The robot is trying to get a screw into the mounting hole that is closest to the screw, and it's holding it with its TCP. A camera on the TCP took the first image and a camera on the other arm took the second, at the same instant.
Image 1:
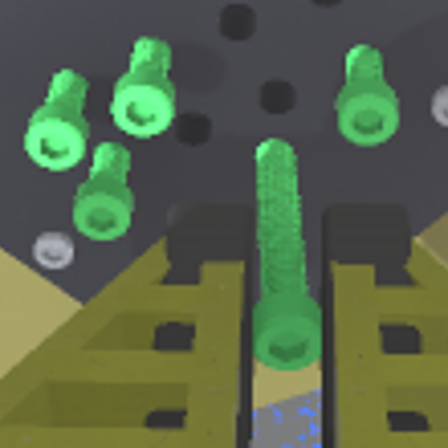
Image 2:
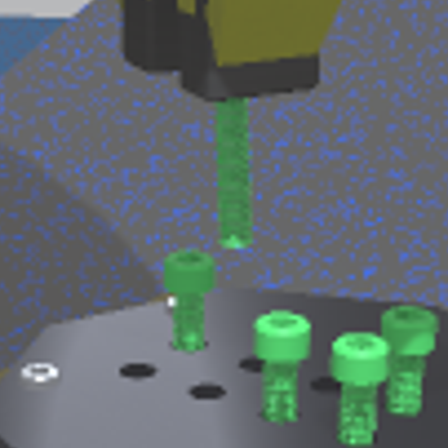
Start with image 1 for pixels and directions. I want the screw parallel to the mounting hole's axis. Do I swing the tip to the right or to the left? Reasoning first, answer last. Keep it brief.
Tip at (274, 155)
20 mm back along its center line: (283, 279)
If it were straight, that would be at (272, 283)
The difference has a component of 11.5 px to the right
At about 11.3 px/mm, that's 11.5 / 11.3 = 1.0 mm
Its back end leans asin(1.0 / 20) = 3° that way, so its tip points to the left
So: right

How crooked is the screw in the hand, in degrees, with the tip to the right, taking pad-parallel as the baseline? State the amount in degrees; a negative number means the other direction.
-3

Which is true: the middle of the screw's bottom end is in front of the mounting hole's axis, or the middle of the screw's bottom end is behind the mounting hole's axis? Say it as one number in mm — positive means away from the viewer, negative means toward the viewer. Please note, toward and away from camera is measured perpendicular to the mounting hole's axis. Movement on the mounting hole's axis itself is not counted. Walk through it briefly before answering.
Image 1: tip at (274, 155), mounting hole at (277, 97)
Image 2: tip at (235, 242), mounting hole at (257, 364)
Let g be the gap along the axis, d the offset away from image 1's camera, and s the offset to the right in image 1
s ≈ -0.1 mm
In image 1 it looks 5.8 mm out along the axis: 0.53 g + 0.85 d = 5.8
In image 2 it looks 14.0 mm out along the axis: 0.92 g + 0.2 d + 0.34 s = 14.0
Solving: g = 15.9 mm, d = -3.1 mm
So: -3.1
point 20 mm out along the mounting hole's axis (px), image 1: (274, 205)
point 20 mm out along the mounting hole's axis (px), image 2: (260, 205)
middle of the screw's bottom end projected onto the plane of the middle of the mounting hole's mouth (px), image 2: (233, 369)
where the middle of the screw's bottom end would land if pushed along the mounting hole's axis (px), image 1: (276, 71)
